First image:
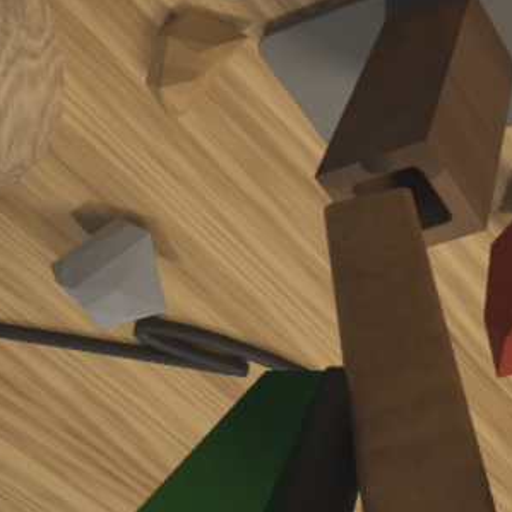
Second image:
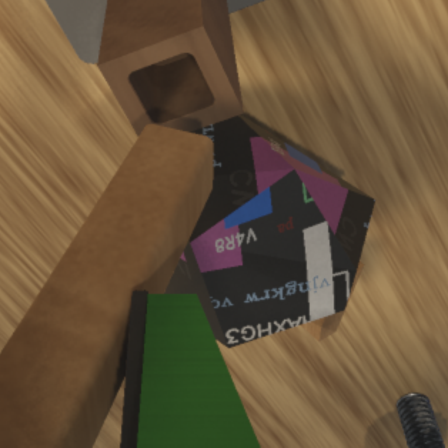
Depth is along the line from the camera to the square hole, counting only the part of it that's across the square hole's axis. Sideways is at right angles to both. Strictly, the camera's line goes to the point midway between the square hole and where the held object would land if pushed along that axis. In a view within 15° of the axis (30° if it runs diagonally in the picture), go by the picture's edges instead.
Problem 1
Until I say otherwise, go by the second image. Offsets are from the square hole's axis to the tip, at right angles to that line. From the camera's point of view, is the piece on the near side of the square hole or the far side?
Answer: The far side.

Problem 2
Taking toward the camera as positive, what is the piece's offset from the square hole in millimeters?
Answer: -6 mm

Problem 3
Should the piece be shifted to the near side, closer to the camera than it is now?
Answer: Yes

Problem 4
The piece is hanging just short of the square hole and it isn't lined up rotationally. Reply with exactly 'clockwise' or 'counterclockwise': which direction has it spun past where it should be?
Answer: clockwise

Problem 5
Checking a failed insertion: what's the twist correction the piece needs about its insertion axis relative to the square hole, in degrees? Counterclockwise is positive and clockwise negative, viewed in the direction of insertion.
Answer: 23°

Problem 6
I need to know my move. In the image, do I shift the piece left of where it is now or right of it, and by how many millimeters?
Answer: Left of it, 1 mm

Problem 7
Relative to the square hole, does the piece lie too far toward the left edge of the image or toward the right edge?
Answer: It lies too far toward the right edge.

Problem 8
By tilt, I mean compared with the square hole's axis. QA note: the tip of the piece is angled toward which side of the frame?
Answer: Right
